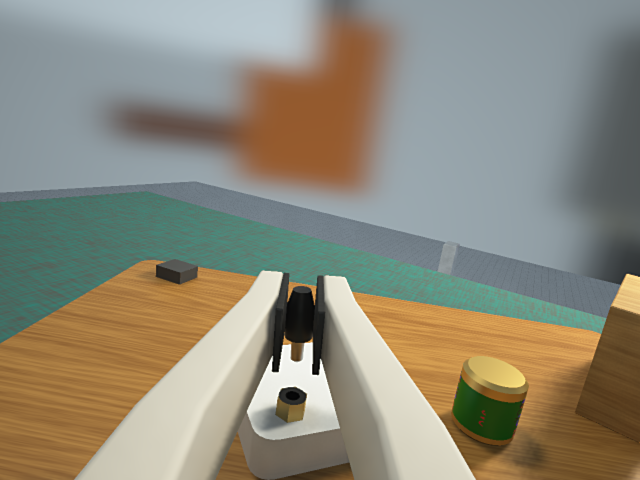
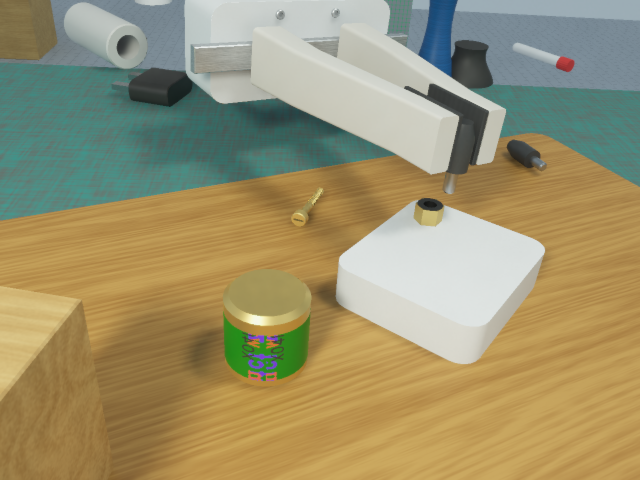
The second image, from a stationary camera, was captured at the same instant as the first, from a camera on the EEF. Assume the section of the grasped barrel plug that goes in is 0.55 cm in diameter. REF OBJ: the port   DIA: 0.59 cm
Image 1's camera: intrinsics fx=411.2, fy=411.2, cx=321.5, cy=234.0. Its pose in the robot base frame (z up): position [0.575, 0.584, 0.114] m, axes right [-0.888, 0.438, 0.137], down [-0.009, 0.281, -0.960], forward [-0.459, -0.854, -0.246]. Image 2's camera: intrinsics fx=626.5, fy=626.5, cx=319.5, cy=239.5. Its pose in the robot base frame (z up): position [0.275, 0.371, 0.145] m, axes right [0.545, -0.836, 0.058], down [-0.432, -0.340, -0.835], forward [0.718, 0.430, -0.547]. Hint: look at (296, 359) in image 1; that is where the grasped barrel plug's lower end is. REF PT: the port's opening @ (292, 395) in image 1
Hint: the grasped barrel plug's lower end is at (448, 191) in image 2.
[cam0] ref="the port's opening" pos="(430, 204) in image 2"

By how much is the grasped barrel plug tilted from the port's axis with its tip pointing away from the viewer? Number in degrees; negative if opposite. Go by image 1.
0
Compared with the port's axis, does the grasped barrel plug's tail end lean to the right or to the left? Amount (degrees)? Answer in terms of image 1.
Left, 3 degrees
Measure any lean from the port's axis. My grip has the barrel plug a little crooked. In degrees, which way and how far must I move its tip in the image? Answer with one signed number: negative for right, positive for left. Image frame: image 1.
3°
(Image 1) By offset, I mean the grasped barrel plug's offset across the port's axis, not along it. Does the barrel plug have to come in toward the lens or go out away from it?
in
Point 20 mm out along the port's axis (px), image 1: (298, 351)
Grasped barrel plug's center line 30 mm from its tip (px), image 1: (301, 293)
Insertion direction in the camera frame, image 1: [-0.14, 0.96, 0.25]
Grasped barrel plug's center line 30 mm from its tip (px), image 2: (463, 125)
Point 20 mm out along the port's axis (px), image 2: (437, 163)
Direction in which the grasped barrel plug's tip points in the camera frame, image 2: [-0.10, 0.85, 0.52]
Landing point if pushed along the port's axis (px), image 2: (443, 213)
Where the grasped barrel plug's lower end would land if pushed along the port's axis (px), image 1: (293, 382)
